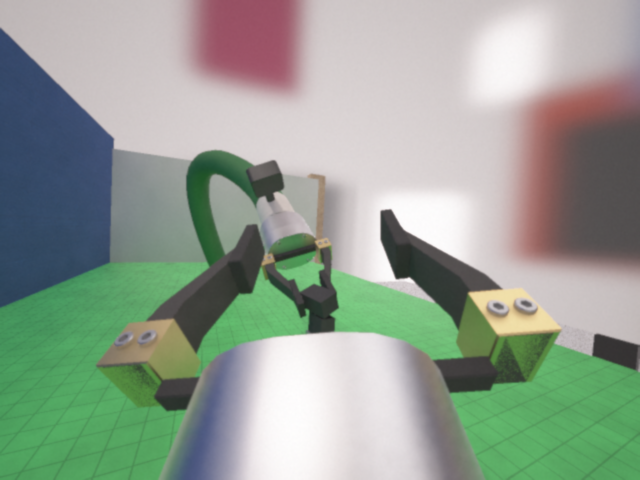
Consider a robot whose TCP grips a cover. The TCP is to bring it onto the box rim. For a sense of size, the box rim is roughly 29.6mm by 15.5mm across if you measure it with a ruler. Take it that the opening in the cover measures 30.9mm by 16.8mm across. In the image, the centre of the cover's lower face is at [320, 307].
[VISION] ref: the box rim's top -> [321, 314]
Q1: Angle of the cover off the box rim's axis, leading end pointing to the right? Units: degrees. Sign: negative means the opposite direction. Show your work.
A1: Leading end at [320, 307]
10 mm back along its center line: [318, 299]
If it were straight, that would be at [320, 298]
The difference has a component of 2.1 px to the left
At about 0.95 px/mm, that's 2.1 / 0.95 = 2.2 mm
Its tail end leans asin(2.2 / 10) = 13° that way, so its leading end points to the right
=> 13
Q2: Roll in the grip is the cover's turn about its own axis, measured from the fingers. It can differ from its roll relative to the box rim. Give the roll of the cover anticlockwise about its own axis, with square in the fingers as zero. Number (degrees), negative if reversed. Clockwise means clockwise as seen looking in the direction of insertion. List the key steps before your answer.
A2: Across its leading end, its midline runs from [312, 312] to [327, 302]
Square in the fingers, that would run from [310, 311] to [329, 304]
So it's rolled about 23° anticlockwise
=> 23
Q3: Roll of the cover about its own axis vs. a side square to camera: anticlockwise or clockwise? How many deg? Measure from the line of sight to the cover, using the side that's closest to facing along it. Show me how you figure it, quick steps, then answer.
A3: Across its leading end, its midline runs from [312, 312] to [327, 302]
Square to the camera, that would run from [310, 310] to [330, 305]
So it's rolled about 35° anticlockwise
=> Anticlockwise, 35 degrees
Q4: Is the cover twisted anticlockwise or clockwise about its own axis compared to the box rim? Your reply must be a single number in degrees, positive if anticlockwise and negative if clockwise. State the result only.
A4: 13
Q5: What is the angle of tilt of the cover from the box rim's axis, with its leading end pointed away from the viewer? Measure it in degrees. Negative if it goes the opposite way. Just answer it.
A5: 17
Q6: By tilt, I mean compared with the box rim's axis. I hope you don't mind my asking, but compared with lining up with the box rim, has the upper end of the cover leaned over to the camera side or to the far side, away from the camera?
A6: Camera side
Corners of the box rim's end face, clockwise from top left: [309, 310], [321, 309], [335, 318], [321, 319]
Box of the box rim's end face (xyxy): [309, 309, 335, 319]
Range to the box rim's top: 27.4 cm
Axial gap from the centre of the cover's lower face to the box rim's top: 5.9 mm
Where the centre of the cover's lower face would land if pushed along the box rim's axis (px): [320, 313]
